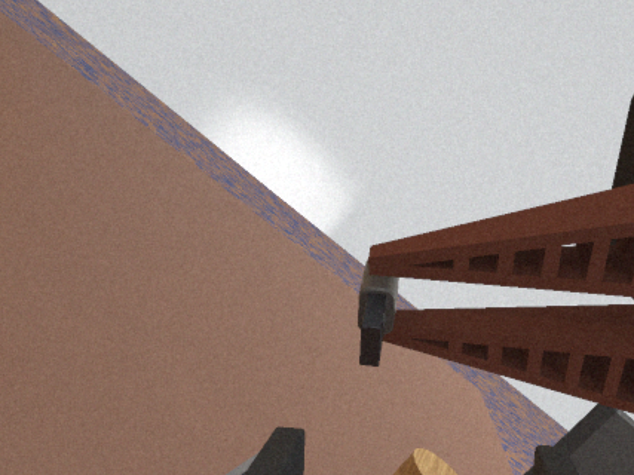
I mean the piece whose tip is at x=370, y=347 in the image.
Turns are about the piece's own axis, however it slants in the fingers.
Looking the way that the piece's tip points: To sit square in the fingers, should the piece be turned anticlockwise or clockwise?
clockwise
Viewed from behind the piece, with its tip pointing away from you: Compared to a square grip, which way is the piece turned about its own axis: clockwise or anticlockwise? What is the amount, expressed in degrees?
4 deg anticlockwise
